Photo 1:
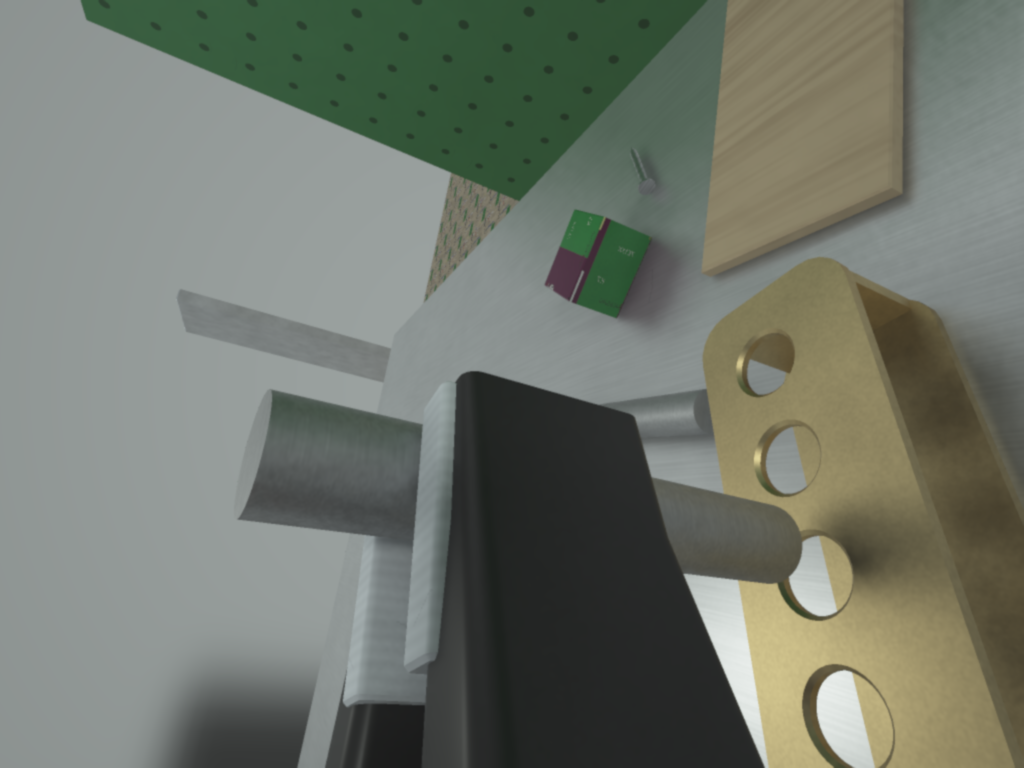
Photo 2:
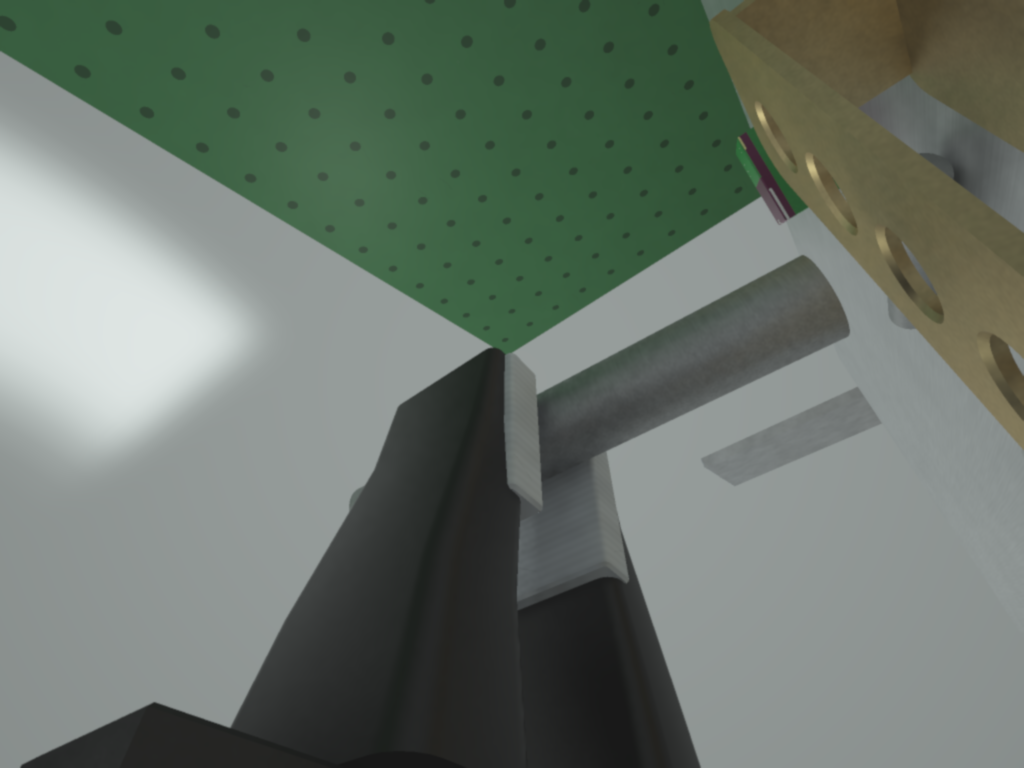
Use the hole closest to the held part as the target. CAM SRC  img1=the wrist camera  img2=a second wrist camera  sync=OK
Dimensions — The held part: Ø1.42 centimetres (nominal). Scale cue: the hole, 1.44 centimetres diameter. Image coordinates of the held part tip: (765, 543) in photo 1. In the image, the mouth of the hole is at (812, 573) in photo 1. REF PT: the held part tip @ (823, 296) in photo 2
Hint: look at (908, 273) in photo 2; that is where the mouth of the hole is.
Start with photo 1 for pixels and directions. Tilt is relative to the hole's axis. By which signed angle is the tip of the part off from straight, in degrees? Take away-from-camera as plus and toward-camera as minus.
+7°
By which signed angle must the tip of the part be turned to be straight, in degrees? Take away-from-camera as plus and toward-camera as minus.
-7°
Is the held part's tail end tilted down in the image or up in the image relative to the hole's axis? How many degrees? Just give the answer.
1° down
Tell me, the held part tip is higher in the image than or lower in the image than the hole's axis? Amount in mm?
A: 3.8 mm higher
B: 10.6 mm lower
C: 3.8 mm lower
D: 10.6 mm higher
A
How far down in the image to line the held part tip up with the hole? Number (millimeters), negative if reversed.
3.8
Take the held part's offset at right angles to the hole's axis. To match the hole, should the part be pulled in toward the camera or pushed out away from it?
Pulled in
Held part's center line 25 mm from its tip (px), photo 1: (669, 526)
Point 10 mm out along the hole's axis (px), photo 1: (773, 566)
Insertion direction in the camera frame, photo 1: [0.89, 0.25, 0.38]
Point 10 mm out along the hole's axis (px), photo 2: (835, 311)
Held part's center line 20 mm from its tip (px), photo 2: (700, 357)
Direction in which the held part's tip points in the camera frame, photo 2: [0.84, -0.46, -0.29]
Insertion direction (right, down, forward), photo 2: [0.79, -0.47, -0.40]
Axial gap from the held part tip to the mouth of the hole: 10.0 mm
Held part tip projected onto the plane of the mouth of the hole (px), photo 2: (892, 259)
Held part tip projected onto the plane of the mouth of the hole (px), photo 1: (803, 550)
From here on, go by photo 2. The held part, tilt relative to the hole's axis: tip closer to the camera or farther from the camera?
Farther
